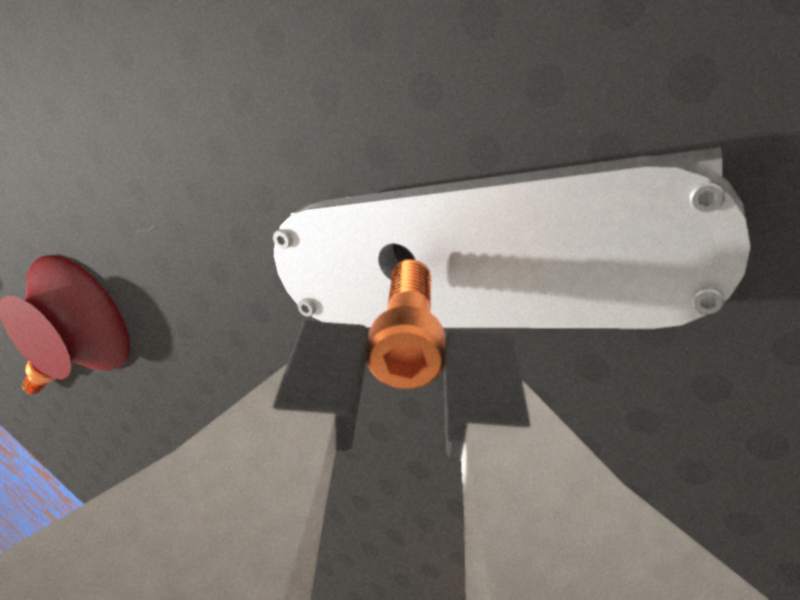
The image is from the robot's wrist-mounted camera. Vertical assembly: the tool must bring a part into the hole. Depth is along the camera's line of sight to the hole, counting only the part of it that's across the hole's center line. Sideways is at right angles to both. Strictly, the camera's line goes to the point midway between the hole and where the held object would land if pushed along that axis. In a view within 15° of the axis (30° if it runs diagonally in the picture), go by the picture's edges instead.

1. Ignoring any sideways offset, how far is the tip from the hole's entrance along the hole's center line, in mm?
3.9 mm
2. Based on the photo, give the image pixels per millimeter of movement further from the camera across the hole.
3.9
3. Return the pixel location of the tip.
(411, 276)
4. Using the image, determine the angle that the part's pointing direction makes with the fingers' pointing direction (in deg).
0 degrees
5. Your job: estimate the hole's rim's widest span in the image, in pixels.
44 px
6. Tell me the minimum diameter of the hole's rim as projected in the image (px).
35 px
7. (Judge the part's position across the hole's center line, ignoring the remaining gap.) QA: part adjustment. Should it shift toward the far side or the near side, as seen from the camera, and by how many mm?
Far side, 3.2 mm
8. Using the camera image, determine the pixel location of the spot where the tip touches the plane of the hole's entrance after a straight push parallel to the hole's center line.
(419, 268)
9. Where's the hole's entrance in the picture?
(397, 263)
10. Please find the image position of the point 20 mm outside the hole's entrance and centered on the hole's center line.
(347, 309)
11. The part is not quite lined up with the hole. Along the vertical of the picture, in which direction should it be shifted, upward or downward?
Upward
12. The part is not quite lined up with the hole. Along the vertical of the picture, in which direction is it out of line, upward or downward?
Downward
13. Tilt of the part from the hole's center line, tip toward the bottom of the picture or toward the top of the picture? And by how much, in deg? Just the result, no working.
up, 18 degrees
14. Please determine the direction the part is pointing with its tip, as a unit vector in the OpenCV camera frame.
[0.04, -0.54, 0.84]
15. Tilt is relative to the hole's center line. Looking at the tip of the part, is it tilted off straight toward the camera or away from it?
Away
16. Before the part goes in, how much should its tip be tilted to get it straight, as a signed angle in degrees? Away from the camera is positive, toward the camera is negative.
-14°
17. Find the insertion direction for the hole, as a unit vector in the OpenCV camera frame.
[0.43, -0.47, 0.77]
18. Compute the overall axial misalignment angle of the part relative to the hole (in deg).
23 degrees
